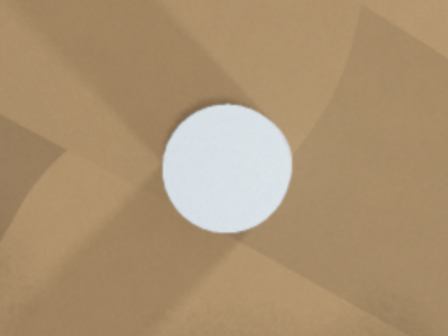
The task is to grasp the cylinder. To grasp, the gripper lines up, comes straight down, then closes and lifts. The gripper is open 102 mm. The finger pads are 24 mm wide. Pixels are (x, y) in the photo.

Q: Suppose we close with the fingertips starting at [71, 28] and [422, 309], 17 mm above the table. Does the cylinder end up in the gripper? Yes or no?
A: Yes
